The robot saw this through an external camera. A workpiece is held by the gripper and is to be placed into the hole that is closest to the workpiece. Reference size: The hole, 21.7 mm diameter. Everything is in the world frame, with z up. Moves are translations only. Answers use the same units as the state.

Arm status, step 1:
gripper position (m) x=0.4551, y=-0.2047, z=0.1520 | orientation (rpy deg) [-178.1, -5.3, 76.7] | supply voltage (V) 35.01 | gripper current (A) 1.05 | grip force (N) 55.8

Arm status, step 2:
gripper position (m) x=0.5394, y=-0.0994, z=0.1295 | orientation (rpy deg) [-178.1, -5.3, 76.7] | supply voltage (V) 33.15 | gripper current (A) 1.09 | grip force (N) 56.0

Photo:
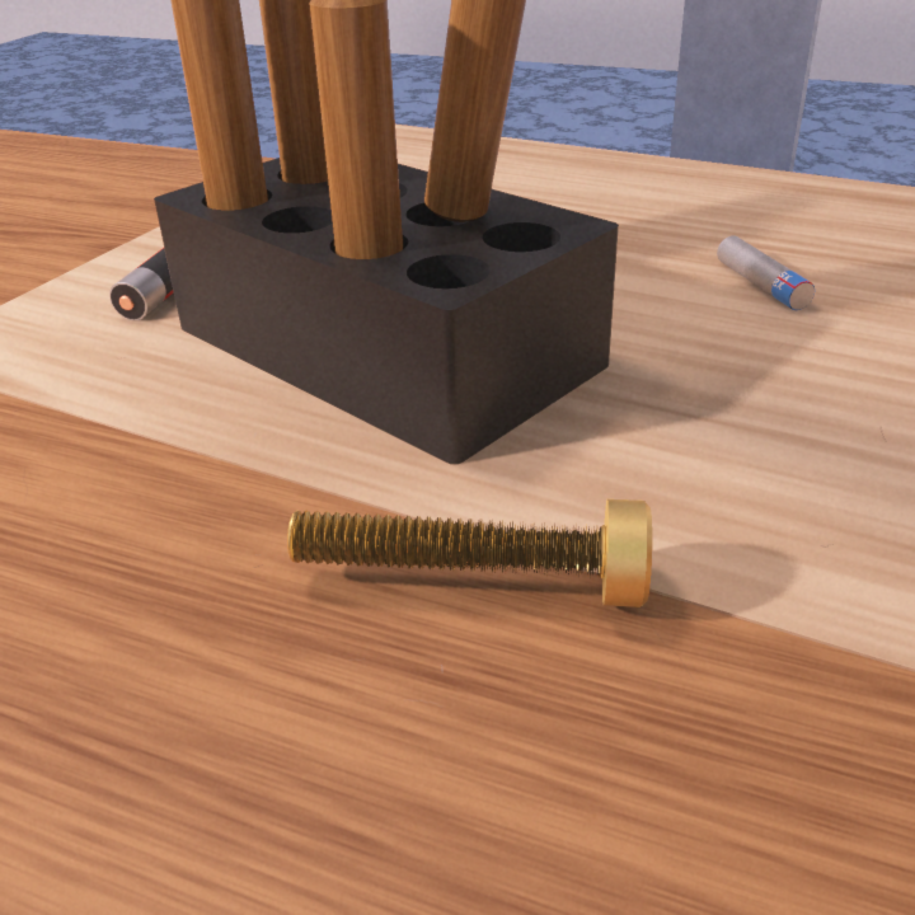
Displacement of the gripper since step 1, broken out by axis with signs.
x=0.0843, y=0.1053, z=-0.0225
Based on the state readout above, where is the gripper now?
x=0.5394, y=-0.0994, z=0.1295
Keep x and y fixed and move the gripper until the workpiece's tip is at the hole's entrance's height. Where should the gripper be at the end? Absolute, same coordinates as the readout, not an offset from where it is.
x=0.5394, y=-0.0994, z=0.1277
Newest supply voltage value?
33.15 V
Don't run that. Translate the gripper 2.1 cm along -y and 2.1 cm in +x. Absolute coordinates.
x=0.5604, y=-0.1204, z=0.1295
